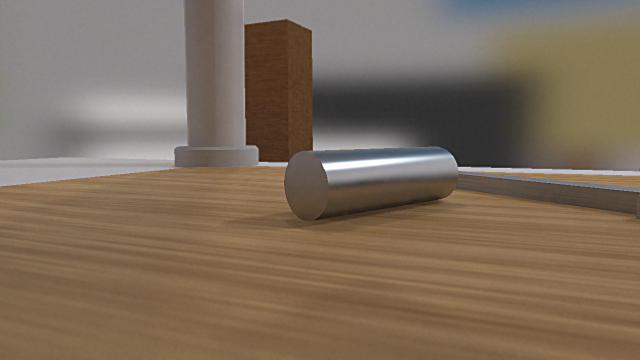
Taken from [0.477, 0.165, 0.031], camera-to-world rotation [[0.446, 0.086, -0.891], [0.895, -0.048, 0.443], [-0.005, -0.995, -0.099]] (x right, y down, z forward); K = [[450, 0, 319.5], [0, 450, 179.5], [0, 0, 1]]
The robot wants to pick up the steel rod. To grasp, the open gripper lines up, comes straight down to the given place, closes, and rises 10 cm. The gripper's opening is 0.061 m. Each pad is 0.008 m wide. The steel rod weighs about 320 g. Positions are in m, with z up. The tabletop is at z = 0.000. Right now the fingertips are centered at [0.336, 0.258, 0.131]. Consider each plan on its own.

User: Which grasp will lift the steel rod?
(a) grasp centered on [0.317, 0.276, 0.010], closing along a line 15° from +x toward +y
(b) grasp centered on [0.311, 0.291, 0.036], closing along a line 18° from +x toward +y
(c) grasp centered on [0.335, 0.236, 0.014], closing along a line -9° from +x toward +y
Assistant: (a)
